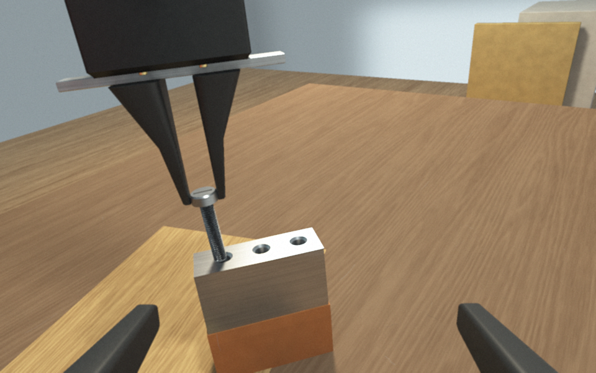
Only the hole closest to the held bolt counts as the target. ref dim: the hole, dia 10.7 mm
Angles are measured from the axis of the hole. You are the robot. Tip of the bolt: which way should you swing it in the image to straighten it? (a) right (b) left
b
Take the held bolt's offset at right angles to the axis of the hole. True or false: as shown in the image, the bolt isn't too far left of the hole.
False
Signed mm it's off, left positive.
2.2 mm
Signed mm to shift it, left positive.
-2.2 mm
